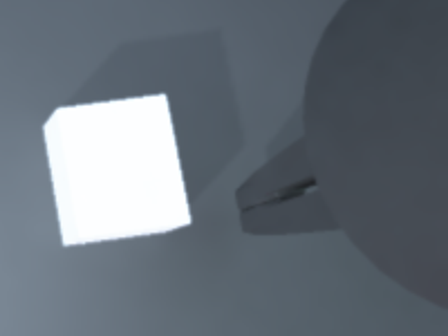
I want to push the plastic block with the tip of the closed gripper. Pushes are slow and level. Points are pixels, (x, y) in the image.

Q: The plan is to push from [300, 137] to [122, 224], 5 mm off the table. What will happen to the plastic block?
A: It slides, and turns clockwise by about 25° (seen from above).
